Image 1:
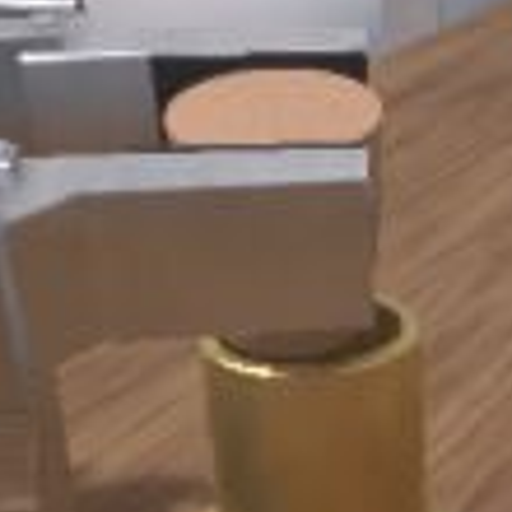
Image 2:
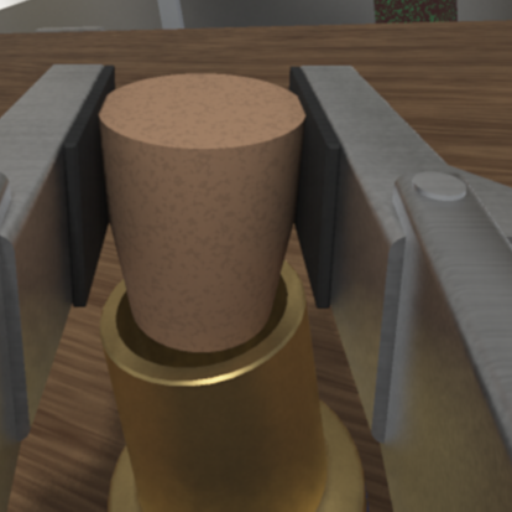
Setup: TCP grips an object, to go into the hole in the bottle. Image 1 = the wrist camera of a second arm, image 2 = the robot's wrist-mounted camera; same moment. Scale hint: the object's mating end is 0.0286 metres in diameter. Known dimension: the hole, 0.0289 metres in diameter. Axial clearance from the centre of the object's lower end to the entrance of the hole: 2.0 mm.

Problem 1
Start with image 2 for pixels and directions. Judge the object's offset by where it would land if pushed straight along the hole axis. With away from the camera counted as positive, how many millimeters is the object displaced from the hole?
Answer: -2.6 mm

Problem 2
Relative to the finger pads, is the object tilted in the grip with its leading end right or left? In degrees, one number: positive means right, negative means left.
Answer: 0.0

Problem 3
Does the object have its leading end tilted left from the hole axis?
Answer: yes
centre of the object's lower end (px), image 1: [292, 317]
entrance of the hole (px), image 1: [310, 327]
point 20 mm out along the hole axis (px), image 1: [301, 202]
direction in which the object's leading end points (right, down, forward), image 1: [-0.01, 0.78, 0.63]
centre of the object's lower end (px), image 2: [201, 300]
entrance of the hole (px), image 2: [201, 300]
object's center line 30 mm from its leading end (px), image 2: [202, 127]
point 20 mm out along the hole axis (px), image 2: [181, 193]
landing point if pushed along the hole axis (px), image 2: [203, 310]
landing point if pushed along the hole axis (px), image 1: [293, 329]

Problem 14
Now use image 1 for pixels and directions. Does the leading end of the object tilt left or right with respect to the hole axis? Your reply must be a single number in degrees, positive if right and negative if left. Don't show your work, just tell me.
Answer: 0.6

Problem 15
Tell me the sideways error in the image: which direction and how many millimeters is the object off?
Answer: Left, 2.6 mm

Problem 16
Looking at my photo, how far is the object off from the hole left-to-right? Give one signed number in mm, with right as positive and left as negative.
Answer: -2.6 mm
